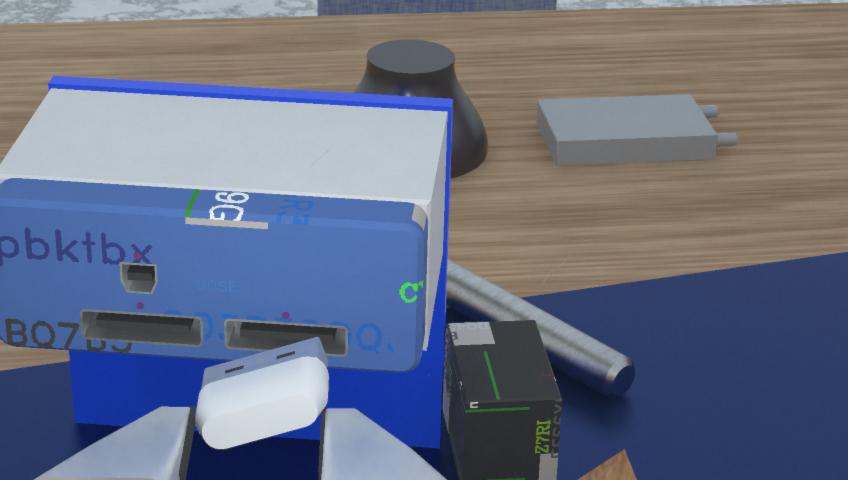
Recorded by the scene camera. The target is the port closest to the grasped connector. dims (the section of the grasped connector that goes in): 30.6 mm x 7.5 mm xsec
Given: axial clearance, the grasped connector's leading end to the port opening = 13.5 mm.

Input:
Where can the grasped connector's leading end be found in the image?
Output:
(266, 364)
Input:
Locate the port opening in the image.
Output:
(286, 337)
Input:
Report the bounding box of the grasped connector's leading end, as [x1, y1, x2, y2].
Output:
[203, 335, 328, 392]
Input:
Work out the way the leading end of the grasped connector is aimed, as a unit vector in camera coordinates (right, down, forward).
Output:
[-0.03, -0.42, 0.91]
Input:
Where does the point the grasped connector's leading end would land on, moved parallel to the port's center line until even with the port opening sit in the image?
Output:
(274, 337)
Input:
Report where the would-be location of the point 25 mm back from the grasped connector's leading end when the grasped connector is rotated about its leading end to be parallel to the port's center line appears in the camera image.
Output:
(249, 419)
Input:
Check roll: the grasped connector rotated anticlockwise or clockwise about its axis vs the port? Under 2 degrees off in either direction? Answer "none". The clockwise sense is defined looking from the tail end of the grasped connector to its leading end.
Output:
anticlockwise
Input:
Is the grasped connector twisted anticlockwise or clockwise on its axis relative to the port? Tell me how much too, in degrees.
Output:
anticlockwise, 18 degrees
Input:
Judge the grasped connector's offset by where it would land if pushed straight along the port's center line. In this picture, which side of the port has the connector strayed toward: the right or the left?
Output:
It has strayed toward the left.
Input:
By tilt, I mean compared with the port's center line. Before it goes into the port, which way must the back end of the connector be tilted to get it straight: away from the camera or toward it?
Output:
The back end must be tilted 5° away from the camera.
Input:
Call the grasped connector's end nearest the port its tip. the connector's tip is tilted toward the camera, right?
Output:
no
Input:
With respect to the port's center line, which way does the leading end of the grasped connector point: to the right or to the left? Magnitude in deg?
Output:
left, 5 degrees
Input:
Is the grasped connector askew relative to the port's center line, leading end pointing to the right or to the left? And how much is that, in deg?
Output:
left, 5 degrees
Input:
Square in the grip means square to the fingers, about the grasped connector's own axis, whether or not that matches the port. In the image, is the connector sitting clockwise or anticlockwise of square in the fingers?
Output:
anticlockwise
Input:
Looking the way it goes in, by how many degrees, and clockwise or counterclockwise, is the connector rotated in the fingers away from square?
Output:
It's rotated 18° counterclockwise away from square.
